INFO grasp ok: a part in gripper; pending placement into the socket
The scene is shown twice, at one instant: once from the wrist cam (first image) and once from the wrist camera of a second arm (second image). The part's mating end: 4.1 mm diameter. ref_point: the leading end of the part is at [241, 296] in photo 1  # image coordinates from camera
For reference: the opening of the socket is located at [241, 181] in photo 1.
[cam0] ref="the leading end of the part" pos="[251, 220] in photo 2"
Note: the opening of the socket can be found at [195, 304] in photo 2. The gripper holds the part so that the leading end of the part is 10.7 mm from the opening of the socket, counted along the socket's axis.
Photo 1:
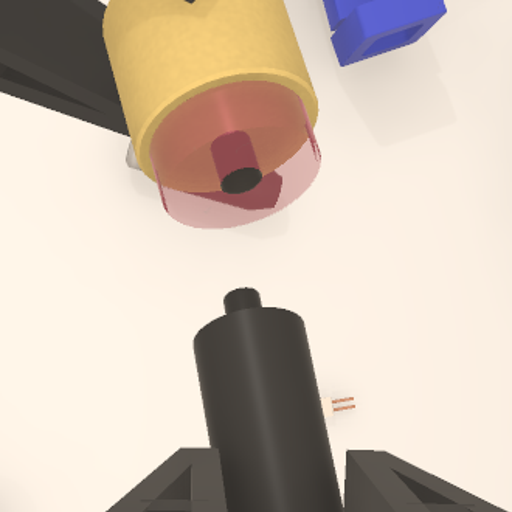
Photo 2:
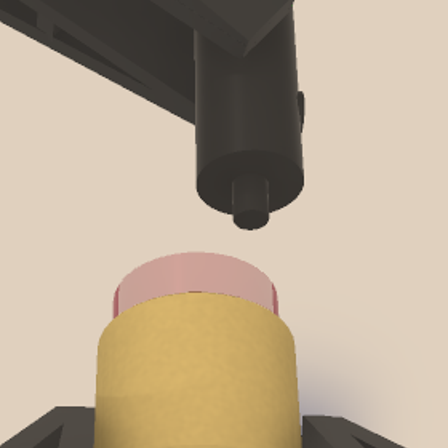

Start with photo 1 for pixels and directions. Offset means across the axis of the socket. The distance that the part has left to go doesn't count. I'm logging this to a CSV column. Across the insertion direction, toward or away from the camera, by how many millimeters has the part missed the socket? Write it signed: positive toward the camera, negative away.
-5.4

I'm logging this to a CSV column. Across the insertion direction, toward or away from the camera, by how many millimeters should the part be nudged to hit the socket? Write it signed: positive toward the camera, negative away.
5.4

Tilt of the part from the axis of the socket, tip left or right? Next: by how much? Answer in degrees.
5° right

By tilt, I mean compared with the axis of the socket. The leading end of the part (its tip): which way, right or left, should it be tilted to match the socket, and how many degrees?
Left, 5°

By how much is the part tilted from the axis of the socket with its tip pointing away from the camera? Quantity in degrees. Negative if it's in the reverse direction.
2

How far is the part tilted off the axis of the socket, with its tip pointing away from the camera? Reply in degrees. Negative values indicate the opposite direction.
2

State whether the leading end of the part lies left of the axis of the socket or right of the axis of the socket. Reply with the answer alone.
Left

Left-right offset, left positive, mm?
3.7 mm
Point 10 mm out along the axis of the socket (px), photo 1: [265, 258]
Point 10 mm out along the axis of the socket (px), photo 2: [194, 233]
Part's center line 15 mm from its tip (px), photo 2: [247, 116]
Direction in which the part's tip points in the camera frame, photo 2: [-0.02, 0.89, -0.45]
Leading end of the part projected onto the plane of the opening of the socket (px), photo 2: [254, 295]
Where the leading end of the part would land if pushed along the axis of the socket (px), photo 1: [217, 216]
